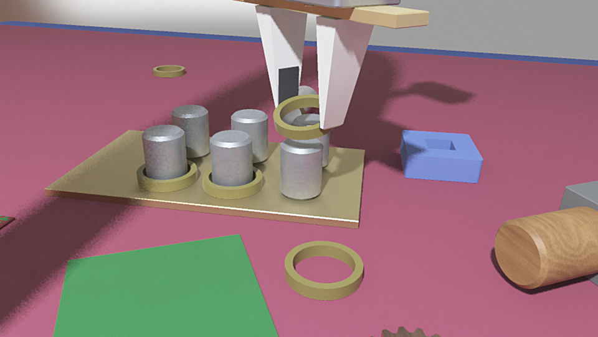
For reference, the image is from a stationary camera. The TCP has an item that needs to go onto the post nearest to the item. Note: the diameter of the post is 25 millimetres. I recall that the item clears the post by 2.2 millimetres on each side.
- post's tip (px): [301, 142]
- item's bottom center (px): [306, 121]
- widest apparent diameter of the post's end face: 36 px
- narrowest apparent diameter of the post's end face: 13 px
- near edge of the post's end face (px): [301, 149]
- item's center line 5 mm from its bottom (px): [305, 113]
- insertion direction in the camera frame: [-0.03, 0.91, 0.42]
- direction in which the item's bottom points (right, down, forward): [0.11, 0.76, 0.64]
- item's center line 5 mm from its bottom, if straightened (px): [306, 112]
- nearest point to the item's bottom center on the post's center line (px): [302, 122]
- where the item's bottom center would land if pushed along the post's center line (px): [305, 141]

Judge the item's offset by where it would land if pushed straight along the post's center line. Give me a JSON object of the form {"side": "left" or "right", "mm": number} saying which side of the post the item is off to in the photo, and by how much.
{"side": "right", "mm": 2}

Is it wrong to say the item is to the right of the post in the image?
No

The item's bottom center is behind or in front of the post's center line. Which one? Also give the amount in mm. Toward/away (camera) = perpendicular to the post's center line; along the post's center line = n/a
behind, 2 mm

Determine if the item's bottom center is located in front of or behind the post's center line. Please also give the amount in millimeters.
behind, 2 mm

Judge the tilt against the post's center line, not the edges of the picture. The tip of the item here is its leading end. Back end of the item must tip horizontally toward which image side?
Right

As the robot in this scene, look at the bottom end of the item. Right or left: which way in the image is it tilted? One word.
right

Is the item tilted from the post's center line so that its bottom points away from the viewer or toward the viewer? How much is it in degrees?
away, 15 degrees

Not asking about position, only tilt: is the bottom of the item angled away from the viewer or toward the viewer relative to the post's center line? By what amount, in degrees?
away, 15 degrees
